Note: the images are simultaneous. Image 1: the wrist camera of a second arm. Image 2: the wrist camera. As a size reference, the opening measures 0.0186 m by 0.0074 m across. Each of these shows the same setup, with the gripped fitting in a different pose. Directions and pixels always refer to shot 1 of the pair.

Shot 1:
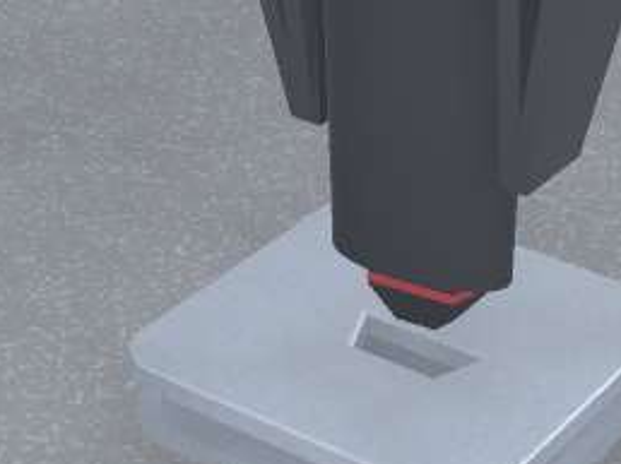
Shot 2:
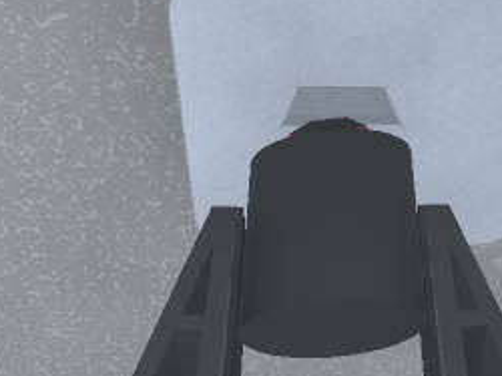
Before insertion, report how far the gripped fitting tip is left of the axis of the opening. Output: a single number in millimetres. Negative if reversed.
-1.5

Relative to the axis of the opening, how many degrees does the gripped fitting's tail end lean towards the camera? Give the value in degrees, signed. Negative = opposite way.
0
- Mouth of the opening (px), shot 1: [408, 345]

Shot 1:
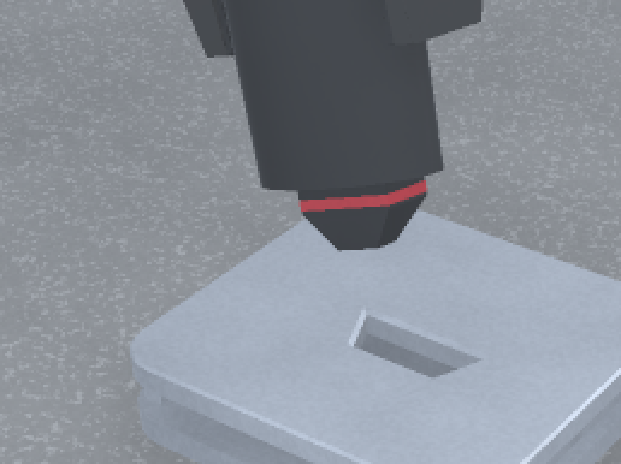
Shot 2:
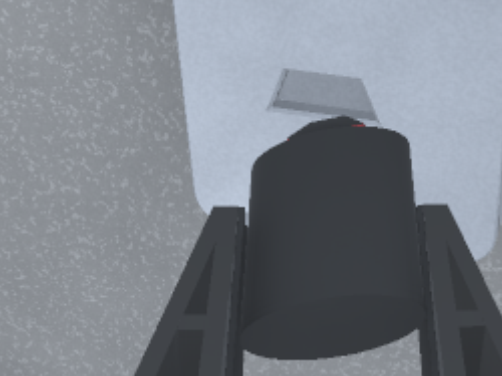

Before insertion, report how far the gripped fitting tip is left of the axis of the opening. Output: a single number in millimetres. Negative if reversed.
+5.7

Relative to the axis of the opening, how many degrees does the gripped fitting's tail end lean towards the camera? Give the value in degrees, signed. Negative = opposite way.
-16
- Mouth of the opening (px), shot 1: [408, 345]

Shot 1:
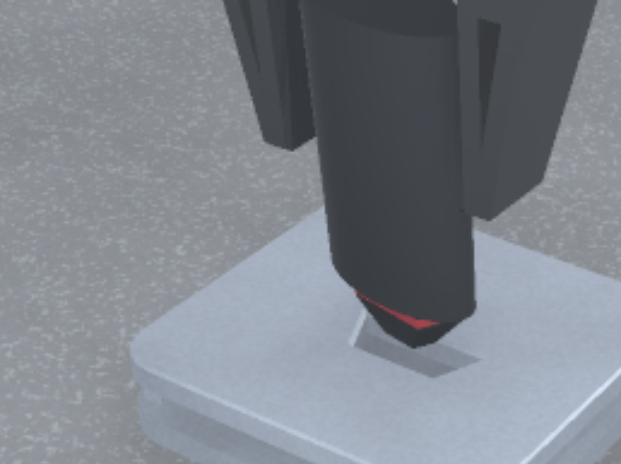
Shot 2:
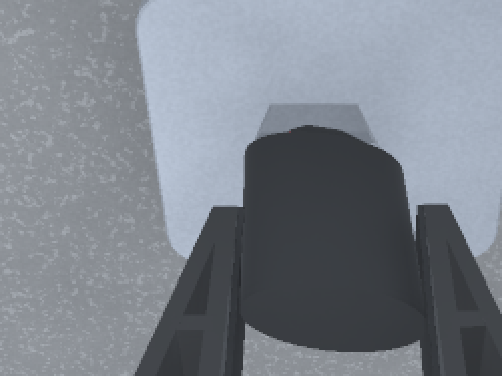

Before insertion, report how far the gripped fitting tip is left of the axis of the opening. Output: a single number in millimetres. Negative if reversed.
+0.2

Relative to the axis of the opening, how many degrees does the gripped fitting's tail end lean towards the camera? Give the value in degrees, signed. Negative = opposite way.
+2
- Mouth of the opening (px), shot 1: [408, 345]

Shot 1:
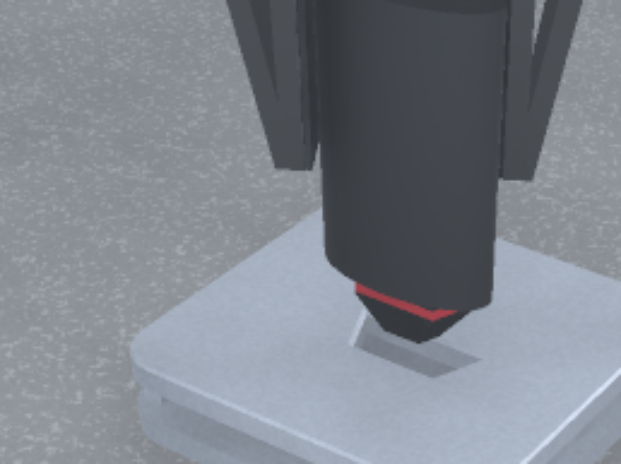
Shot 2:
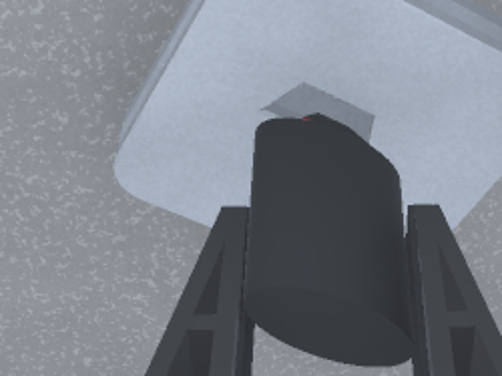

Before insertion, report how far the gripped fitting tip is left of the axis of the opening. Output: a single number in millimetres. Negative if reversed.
+0.2

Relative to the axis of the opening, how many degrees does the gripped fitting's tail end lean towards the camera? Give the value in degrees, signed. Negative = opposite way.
0
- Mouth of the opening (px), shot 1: [408, 345]

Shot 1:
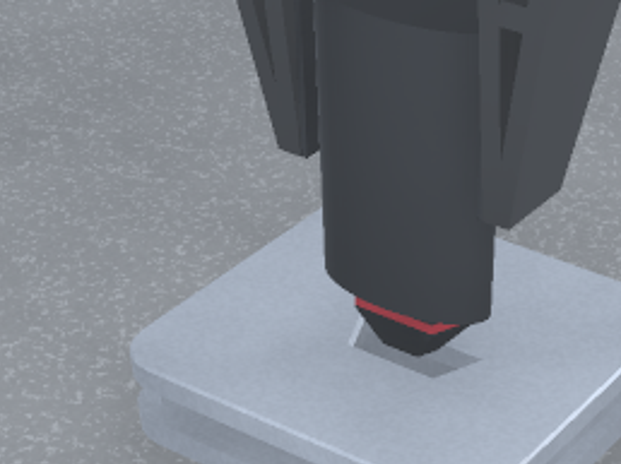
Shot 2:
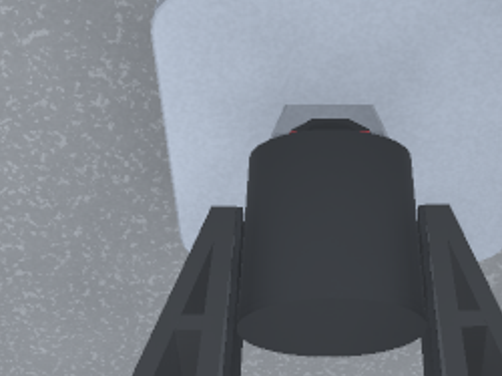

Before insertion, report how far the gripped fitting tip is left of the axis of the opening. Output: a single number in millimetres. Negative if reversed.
+0.3

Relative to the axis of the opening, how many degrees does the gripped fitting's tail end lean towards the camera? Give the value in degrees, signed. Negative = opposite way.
0
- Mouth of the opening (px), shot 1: [408, 345]
